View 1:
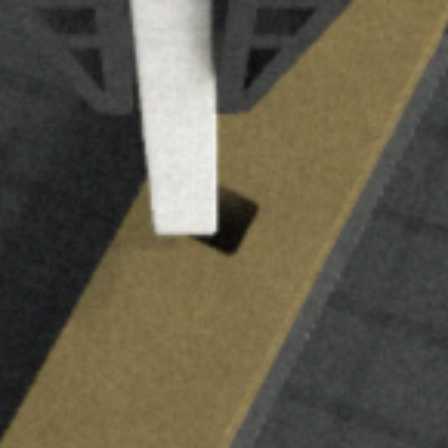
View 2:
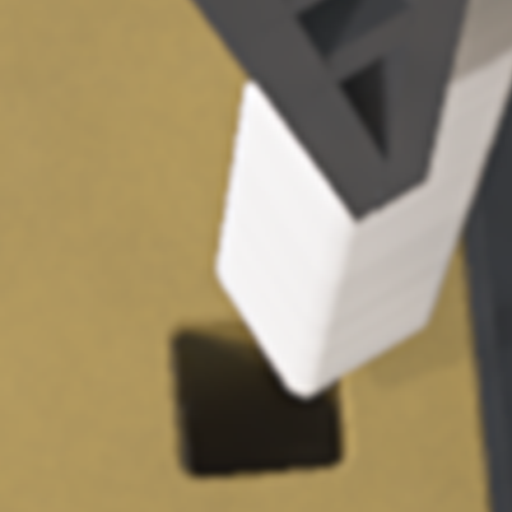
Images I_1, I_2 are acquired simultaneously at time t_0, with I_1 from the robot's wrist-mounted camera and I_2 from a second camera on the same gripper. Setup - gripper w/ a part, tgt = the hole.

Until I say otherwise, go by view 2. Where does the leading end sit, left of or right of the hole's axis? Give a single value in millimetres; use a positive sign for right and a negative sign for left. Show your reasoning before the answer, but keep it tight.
Leading end at [325, 290], hole at [260, 394]
Gap along the axis ≈ 7.1 mm
Pushed straight in, it lands at [326, 338]
Its miss has a component of 70.0 px right
Scale that way ≈ 18.13 px/mm
Offset = 70.0 / 18.13 = 3.9 mm
So: 3.9

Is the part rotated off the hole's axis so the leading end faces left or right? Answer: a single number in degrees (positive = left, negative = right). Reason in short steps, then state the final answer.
Leading end at [325, 290]
10 mm back along its center line: [340, 230]
If it were straight, that would be at [322, 218]
The difference has a component of 16.7 px right
At about 19.69 px/mm, that's 16.7 / 19.69 = 0.8 mm
Its upper end leans asin(0.8 / 10) = 5° that way, so its leading end points left
So: 5

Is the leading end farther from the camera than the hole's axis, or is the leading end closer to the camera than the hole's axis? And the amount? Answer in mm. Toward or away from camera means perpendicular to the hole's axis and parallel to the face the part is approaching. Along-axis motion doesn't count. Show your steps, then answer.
View 2: leading end at [325, 290], hole at [260, 394]
View 1: leading end at [185, 205], hole at [218, 216]
Let g be the gap along the axis, d the offset away from view 2's camera, and s the offset to the right in view 2
s ≈ 3.9 mm
In view 2 it looks 5.2 mm out along the axis: 0.34 g + 0.94 d - 0.03 s = 5.2
In view 1 it looks 1.1 mm out along the axis: 0.33 g - 0.87 d + 0.36 s = 1.1
Solving: g = 7.2 mm, d = 3.1 mm
So: 3.1 mm farther

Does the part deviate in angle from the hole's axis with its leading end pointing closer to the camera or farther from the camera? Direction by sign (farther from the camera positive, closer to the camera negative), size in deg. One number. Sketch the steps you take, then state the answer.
If it were straight, the part would be seen about 21° from end-on
It's seen about 18° from end-on
Its upper end leans 21 - 18 = 3° closer to the camera, so its leading end points farther from the camera
So: 3

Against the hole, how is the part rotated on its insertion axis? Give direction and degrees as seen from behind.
Anticlockwise 28°

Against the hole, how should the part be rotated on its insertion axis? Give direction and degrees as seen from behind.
Clockwise 28°
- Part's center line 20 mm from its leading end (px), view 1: [181, 136]
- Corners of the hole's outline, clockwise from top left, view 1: [204, 176], [260, 203], [231, 257], [175, 229]
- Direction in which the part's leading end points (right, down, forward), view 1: [0.04, 0.31, 0.95]
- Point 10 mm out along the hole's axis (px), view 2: [254, 330]
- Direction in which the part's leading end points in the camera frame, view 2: [-0.09, 0.15, 0.98]
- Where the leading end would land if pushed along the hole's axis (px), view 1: [184, 221]

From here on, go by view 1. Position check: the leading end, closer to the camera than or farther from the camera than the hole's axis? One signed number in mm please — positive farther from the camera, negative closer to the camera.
-1.2

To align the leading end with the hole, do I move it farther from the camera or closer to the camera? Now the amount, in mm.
1.2 mm farther

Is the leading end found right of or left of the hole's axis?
Left

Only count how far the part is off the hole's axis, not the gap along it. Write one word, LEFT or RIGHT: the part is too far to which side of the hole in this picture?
LEFT
